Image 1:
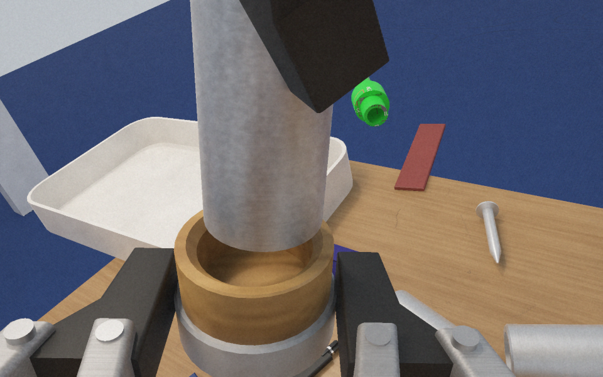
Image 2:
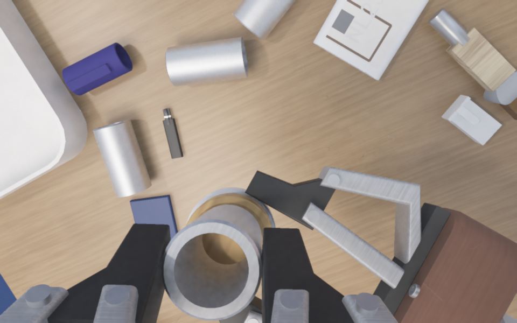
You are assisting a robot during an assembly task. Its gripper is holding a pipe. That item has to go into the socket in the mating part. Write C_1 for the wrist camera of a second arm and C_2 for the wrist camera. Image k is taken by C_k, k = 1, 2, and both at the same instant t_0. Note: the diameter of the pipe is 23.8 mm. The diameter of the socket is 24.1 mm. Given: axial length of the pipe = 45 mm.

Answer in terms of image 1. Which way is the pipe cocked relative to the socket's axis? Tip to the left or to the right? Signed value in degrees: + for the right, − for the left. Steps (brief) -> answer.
Tip at [263, 214]
30 mm back along its center line: [266, 68]
If it were straight, that would be at [260, 69]
The difference has a component of 5.3 px to the right
At about 5.96 px/mm, that's 5.3 / 5.96 = 0.9 mm
Its tail end leans asin(0.9 / 30) = 2° that way, so its tip points to the left
=> -2
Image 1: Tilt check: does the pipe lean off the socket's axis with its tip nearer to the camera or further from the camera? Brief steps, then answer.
Tip at [263, 214]
30 mm back along its center line: [266, 68]
If it were straight, that would be at [260, 69]
The difference has a component of 1.7 px further from the camera
At about 1.98 px/mm, that's 1.7 / 1.98 = 0.9 mm
Its tail end leans asin(0.9 / 30) = 2° that way, so its tip points nearer to the camera
=> Nearer
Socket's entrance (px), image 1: [255, 238]
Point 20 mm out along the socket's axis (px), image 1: [252, 153]
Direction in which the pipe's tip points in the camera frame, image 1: [-0.06, 0.86, 0.51]
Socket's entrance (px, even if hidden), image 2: [228, 241]
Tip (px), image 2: [227, 239]
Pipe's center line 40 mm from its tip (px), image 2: [214, 265]
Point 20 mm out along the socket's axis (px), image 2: [224, 255]
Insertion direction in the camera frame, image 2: [-0.01, -0.01, 1.00]
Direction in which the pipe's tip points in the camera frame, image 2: [0.00, 0.03, 1.00]
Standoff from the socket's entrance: 5.4 mm
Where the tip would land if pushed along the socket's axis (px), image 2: [228, 236]
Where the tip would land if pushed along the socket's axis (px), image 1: [264, 235]
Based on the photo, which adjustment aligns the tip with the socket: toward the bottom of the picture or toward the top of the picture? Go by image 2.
Down
